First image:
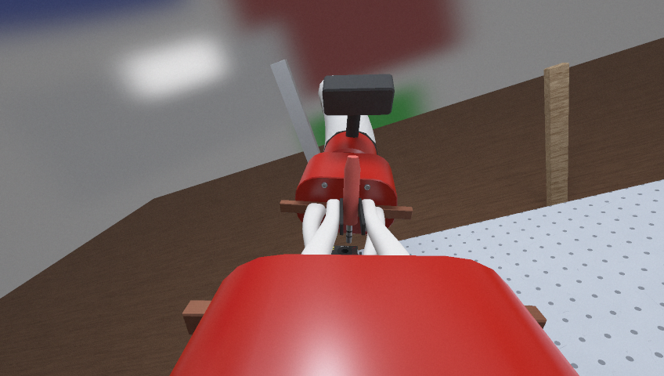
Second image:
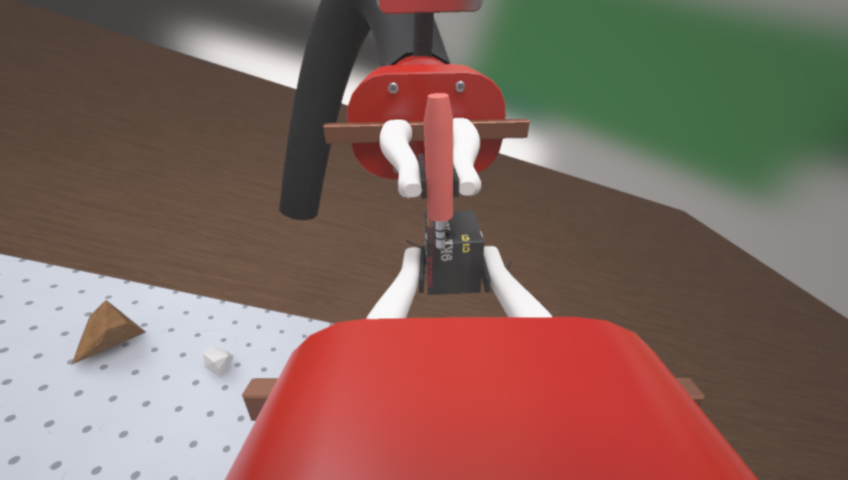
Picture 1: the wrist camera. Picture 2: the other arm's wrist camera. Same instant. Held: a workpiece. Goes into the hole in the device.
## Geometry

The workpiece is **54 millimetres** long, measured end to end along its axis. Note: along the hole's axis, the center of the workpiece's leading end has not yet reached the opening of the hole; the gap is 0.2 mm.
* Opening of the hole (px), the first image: x=344, y=251
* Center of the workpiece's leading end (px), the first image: x=348, y=242
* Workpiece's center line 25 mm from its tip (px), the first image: x=350, y=205
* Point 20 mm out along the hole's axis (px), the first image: x=345, y=221
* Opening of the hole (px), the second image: x=444, y=234
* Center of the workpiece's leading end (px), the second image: x=440, y=246
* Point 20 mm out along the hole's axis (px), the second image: x=445, y=188
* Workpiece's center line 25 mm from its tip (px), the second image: x=439, y=186
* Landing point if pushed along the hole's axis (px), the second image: x=440, y=247
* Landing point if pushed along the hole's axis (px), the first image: x=348, y=242

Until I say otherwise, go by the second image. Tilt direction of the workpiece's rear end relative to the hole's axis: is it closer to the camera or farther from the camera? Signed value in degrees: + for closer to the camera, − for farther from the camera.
2.1

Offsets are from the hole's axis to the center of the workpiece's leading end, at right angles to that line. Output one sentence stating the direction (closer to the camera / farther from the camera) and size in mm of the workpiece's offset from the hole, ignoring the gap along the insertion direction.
The workpiece is 9.0 mm closer to the camera.

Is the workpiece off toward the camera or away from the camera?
toward the camera

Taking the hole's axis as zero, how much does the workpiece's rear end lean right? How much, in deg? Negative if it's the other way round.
-0.7

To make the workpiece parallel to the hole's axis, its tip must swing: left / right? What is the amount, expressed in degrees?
0.7° left

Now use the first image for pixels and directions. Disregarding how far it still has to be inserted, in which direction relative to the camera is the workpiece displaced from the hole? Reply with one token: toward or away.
away

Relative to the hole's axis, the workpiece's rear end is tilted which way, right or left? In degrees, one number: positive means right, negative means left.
0.8
